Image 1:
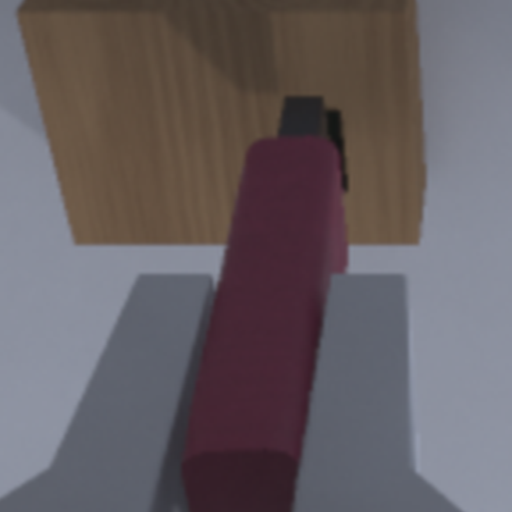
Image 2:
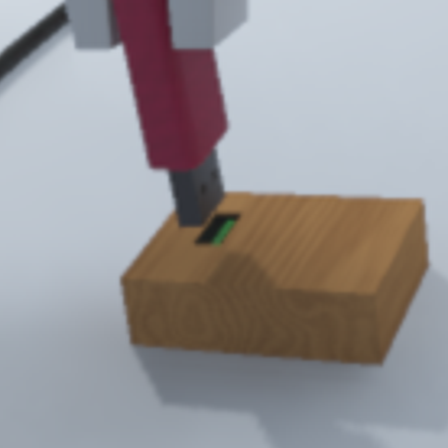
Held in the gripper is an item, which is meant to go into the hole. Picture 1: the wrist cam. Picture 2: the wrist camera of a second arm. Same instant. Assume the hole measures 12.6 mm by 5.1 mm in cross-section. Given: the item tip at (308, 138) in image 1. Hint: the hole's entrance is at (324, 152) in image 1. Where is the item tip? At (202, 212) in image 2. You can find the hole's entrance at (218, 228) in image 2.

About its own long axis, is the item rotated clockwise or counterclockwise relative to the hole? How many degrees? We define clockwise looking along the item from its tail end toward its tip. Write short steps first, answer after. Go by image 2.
Across its tip, its midline runs from (190, 212) to (215, 212)
Matched to the hole, that would run from (190, 212) to (215, 212)
So it's rolled about 0°
Final answer: 0°
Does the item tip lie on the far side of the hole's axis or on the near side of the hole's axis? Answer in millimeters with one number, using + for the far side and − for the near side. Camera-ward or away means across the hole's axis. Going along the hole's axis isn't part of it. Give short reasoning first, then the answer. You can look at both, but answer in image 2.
Image 2: tip at (202, 212), hole at (218, 228)
Image 1: tip at (308, 138), hole at (324, 152)
Let g be the gap along the axis, d the offset away from image 2's camera, and s the offset to the right in image 2
s ≈ -2.2 mm
In image 2 it looks 3.0 mm out along the axis: 0.9 g + 0.44 d = 3.0
In image 1 it looks -2.0 mm across the axis (right is positive): 0.62 d - 0.78 s = -2.0
Solving: g = 6.3 mm, d = -6.0 mm
Final answer: -6.0
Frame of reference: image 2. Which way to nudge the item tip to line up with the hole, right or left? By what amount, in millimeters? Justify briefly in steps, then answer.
Tip at (202, 212), hole at (218, 228)
Gap along the axis ≈ 6.3 mm
Pushed straight in, it lands at (207, 245)
Its miss has a component of 12.8 px left
Scale that way ≈ 5.76 px/mm
Offset = 12.8 / 5.76 = 2.2 mm
Final answer: 2.2 mm right
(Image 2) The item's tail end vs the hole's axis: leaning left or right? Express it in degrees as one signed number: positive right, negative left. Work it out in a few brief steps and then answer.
Tip at (202, 212)
30 mm back along its center line: (169, 49)
If it were straight, that would be at (179, 48)
The difference has a component of 9.6 px left
At about 6.11 px/mm, that's 9.6 / 6.11 = 1.6 mm
Its tail end leans asin(1.6 / 30) = 3° that way, so its tip points right
Final answer: -3
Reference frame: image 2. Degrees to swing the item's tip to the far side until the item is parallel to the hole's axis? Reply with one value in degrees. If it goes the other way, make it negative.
1
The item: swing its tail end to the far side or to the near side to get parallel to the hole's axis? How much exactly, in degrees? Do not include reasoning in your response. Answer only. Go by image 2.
1° to the near side
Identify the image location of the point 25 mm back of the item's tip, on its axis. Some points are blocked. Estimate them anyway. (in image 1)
(286, 286)
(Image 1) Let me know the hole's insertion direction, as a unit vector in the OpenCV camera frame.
[0.00, -0.55, 0.84]
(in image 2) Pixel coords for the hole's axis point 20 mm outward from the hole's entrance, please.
(203, 124)
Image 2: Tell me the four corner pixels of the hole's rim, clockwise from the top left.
(216, 211), (243, 212), (220, 245), (192, 244)
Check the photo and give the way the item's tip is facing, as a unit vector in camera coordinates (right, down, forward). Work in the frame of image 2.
[0.21, 0.91, 0.37]
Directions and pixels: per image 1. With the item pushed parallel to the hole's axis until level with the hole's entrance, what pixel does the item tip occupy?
(316, 107)
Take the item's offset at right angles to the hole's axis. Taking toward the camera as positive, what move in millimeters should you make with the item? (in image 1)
-6.1 mm
